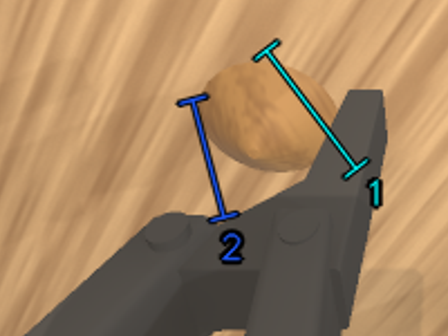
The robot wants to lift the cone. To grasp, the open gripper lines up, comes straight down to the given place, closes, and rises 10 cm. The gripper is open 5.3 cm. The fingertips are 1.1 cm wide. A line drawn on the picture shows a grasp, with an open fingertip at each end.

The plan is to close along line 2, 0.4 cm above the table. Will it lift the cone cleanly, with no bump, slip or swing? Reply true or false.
false
